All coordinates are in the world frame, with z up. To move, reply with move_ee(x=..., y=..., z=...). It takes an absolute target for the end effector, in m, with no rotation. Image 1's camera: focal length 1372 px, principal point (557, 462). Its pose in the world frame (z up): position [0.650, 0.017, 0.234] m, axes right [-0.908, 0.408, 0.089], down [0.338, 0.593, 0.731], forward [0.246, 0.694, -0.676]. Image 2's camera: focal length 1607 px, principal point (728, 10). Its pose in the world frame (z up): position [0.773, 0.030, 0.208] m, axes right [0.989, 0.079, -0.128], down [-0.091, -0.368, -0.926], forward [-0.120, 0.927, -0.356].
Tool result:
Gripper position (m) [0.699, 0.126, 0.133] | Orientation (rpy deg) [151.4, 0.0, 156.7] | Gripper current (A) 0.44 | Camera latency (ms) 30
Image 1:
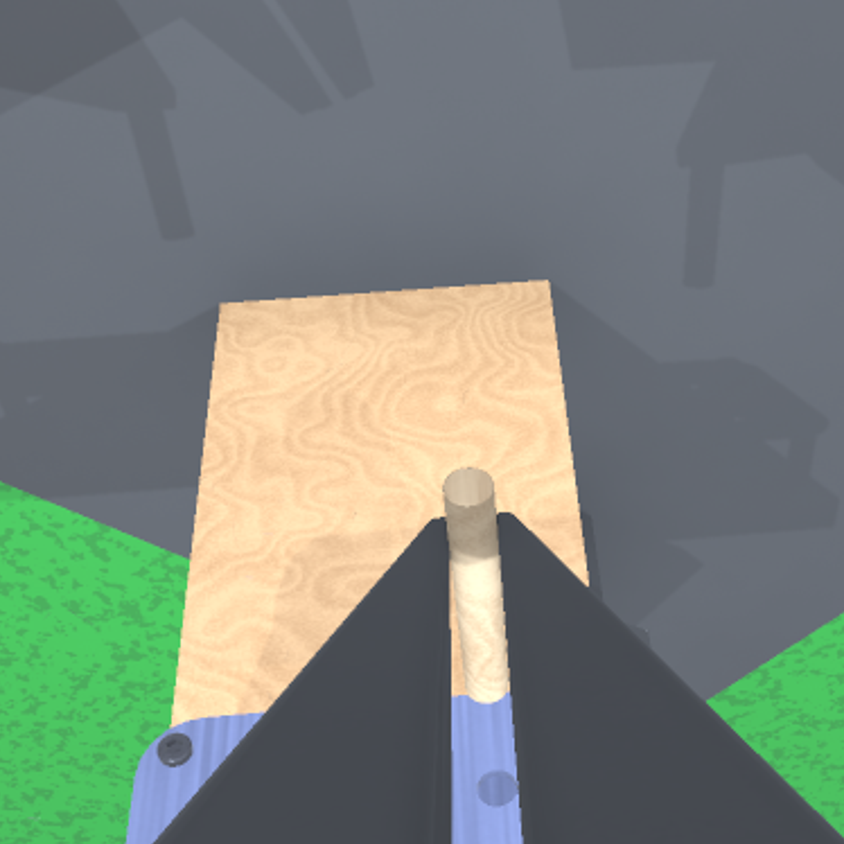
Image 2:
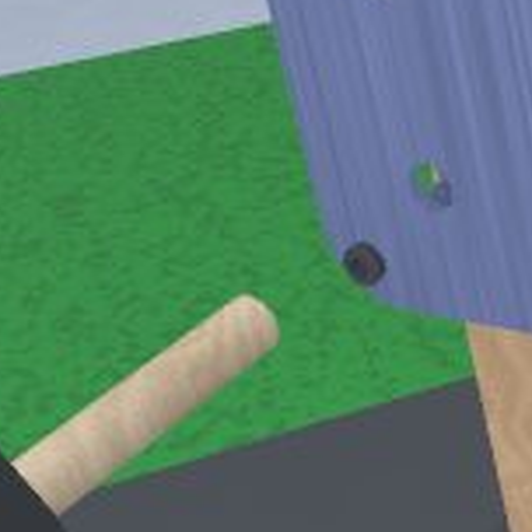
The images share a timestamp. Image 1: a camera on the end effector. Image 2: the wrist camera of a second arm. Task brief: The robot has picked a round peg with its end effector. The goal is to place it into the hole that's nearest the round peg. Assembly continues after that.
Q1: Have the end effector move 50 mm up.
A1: move_ee(x=0.699, y=0.126, z=0.183)
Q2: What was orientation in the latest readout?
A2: [151.4, 0.0, 156.7]
